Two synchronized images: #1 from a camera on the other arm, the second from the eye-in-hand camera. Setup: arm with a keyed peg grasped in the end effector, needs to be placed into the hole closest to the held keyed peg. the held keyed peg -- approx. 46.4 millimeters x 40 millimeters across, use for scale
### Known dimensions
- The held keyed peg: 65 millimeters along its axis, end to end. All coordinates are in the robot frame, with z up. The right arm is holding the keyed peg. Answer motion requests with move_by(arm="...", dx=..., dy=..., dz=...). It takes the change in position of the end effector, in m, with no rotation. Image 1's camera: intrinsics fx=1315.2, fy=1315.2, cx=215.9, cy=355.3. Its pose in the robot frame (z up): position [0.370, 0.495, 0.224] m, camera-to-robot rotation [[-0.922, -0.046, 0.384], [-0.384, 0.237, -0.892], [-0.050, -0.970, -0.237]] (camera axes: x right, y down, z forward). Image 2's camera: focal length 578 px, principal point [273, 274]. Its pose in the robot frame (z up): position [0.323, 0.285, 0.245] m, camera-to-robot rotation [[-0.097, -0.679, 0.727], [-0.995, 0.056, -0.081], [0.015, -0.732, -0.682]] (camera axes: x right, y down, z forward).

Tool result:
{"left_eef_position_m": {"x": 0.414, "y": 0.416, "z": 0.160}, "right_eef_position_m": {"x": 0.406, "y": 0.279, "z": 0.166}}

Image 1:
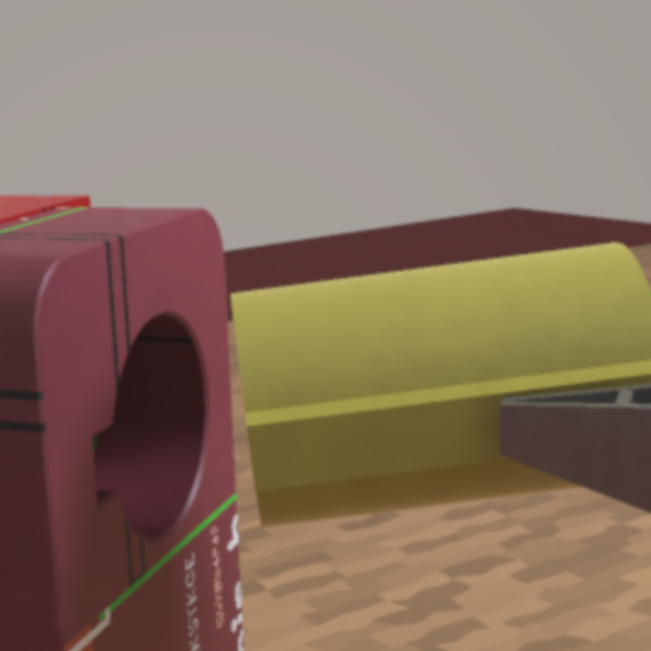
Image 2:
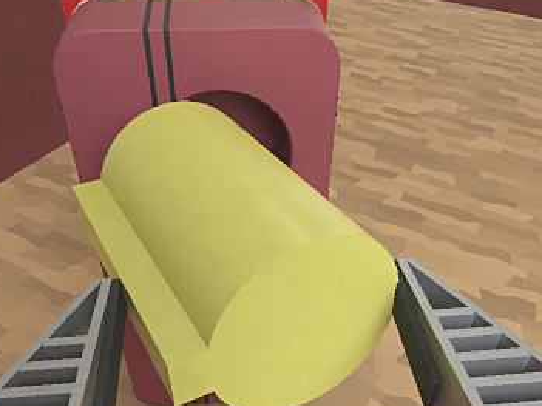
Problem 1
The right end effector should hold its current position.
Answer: move_by(arm="right", dx=0.000, dy=0.000, dz=0.000)
